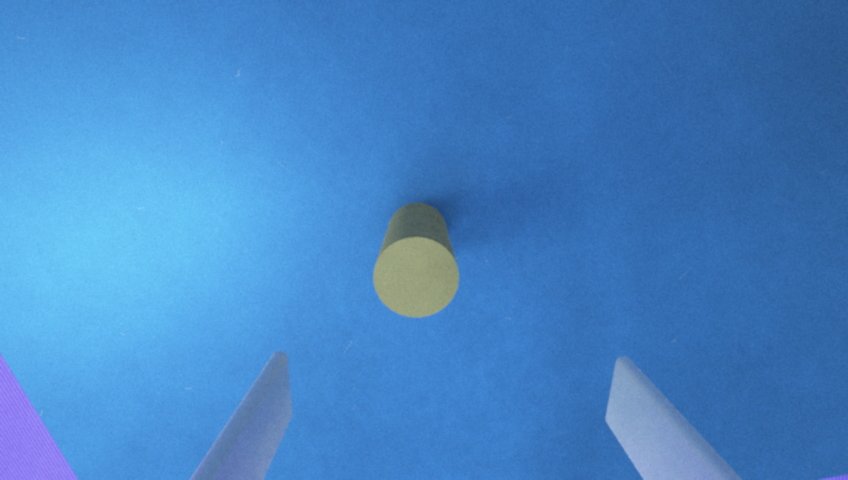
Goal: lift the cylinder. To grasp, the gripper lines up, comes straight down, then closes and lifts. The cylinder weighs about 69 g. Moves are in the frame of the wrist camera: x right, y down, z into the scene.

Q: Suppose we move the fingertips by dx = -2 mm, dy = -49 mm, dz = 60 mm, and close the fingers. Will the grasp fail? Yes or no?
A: Yes

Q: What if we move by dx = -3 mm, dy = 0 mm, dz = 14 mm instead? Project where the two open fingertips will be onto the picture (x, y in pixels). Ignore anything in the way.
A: (297, 367) and (578, 372)

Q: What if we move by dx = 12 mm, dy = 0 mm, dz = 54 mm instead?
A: (365, 335) and (575, 338)

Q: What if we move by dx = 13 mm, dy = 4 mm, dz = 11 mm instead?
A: (347, 385) and (635, 389)

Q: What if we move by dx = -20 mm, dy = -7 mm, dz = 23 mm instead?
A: (254, 335) and (515, 340)
